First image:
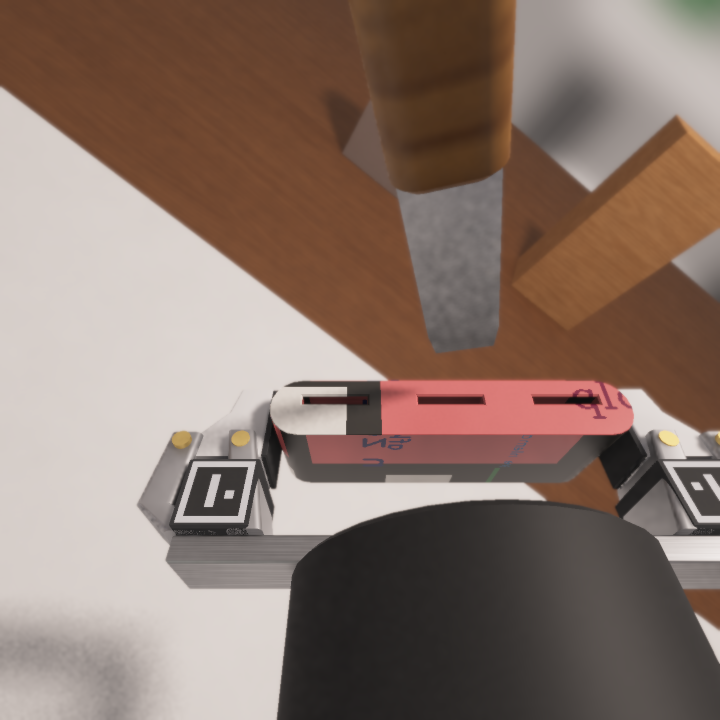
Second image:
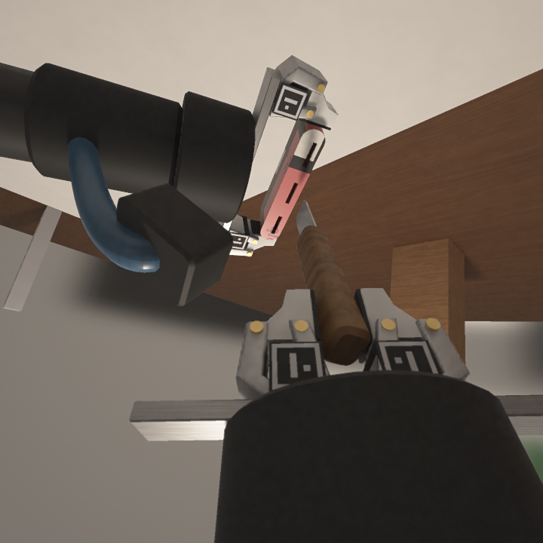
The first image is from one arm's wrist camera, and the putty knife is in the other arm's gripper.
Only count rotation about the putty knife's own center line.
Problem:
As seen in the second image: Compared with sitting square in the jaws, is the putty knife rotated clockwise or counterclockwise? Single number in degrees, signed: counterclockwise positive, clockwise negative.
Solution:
-21
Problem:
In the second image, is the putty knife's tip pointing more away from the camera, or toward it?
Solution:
away
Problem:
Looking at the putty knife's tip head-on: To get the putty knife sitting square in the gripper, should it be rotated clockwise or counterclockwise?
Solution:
clockwise
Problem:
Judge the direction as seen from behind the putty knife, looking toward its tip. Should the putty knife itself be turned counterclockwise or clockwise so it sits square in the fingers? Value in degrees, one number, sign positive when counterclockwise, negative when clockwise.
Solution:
21
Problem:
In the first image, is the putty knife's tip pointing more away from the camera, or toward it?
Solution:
away
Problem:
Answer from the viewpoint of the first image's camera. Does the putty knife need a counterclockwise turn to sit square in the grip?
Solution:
yes
